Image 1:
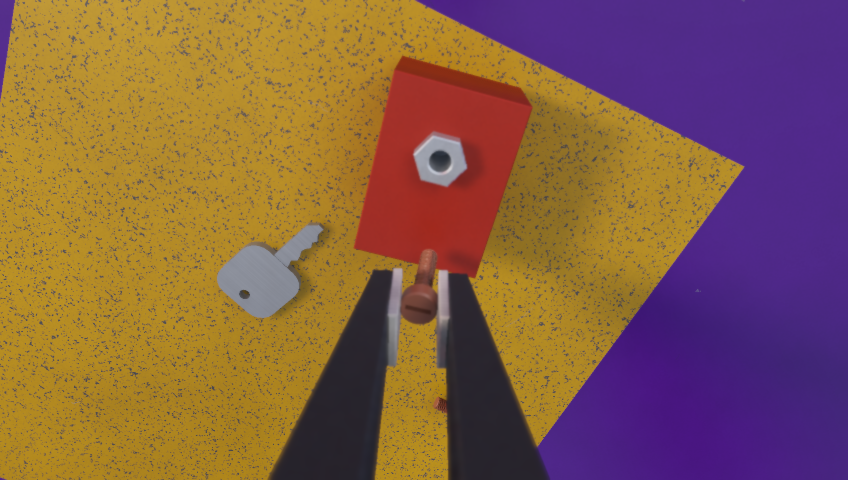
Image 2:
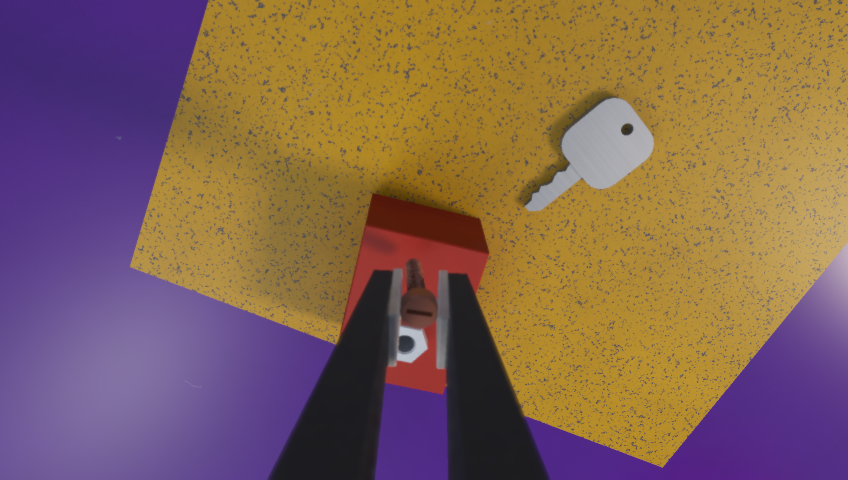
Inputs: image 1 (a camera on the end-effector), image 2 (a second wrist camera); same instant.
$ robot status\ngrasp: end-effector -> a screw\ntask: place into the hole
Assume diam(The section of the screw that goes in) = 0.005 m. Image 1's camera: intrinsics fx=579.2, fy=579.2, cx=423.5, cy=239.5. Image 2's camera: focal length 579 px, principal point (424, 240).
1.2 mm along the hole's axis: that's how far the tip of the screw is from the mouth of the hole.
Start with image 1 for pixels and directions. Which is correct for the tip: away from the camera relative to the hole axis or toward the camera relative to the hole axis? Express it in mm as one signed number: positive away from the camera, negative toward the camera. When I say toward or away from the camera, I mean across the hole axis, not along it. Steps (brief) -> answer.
Image 1: tip at (429, 256), hole at (440, 162)
Image 2: tip at (413, 265), hole at (404, 344)
Let g be the gap along the axis, d the offset away from image 1's camera, and s the offset to the right in image 1
s ≈ -1.4 mm
In image 1 it looks 27.0 mm out along the axis: 0.29 g + 0.96 d + 0.01 s = 27.0
In image 2 it looks -22.6 mm out along the axis: 0.56 g - 0.83 d - 0.01 s = -22.6
Solving: g = 0.9 mm, d = 27.9 mm
Answer: 27.9

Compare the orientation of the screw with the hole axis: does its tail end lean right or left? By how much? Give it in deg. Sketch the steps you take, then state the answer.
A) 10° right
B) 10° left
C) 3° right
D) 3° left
Tip at (429, 256)
20 mm back along its center line: (421, 292)
If it were straight, that would be at (426, 291)
The difference has a component of 4.8 px left
At about 3.89 px/mm, that's 4.8 / 3.89 = 1.2 mm
Its tail end leans asin(1.2 / 20) = 3° that way, so its tip points right
Answer: D

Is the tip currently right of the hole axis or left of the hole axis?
left

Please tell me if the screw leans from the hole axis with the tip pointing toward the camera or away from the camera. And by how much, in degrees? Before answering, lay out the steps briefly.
If it were straight, the screw would be seen about 26° from end-on
It's seen about 28° from end-on
Its tail end leans 28 - 26 = 2° away from the camera, so its tip points toward the camera
Answer: 2° toward
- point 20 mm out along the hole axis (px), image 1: (438, 187)
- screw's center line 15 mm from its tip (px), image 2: (416, 289)
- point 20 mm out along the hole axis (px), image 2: (403, 385)
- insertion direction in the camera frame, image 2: [-0.01, -0.40, 0.92]
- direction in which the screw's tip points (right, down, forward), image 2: [-0.07, -0.37, 0.93]
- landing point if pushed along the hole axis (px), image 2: (413, 264)
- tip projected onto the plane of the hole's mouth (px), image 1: (429, 254)
